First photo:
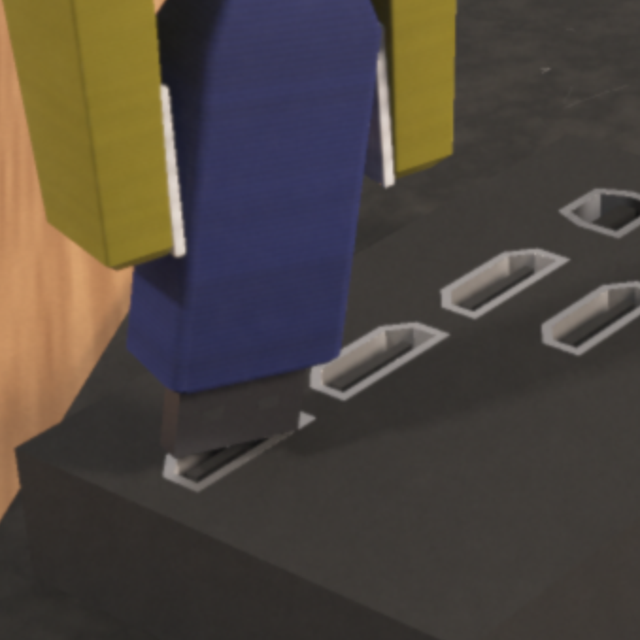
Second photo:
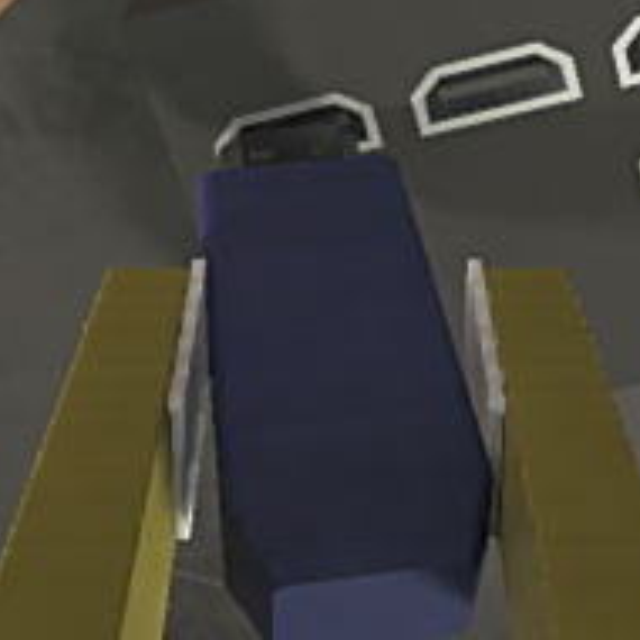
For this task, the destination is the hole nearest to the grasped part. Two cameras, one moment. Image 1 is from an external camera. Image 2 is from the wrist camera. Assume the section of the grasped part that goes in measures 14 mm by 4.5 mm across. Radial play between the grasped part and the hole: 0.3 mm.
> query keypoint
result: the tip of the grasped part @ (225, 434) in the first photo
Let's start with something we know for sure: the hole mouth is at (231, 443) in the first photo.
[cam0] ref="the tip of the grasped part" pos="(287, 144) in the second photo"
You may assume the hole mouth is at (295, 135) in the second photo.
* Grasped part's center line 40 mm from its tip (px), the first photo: (265, 59)
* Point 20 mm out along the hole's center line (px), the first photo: (213, 263)
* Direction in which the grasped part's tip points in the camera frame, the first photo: [-0.15, 0.89, 0.44]
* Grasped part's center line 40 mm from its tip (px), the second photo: (350, 484)
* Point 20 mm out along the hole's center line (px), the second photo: (288, 258)
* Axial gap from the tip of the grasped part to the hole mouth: 1 mm
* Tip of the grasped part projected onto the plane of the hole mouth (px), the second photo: (288, 137)
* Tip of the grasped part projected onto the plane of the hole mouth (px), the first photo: (226, 446)
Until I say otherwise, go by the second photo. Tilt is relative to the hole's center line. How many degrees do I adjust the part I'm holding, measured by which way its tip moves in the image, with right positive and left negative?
9°
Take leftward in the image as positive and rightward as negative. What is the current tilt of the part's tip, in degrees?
9°
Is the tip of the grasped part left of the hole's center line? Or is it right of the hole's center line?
Left
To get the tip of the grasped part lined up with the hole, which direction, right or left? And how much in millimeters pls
Right, 1 mm
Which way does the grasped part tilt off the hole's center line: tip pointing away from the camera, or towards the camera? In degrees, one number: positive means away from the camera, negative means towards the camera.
-5
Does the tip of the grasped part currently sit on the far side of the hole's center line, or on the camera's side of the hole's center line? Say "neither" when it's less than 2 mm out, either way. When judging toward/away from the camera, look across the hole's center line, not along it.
neither
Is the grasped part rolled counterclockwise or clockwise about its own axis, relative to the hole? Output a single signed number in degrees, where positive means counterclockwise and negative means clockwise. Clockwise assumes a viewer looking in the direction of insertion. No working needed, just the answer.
-16
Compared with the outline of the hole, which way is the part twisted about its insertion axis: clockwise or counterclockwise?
It's twisted clockwise.
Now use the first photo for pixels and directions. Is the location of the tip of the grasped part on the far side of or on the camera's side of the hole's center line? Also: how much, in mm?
Camera's side, 1 mm
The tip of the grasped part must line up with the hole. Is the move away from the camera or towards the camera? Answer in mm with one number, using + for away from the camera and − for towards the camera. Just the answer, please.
1
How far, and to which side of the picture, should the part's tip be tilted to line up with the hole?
10° to the right
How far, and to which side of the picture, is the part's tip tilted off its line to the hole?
10° to the left
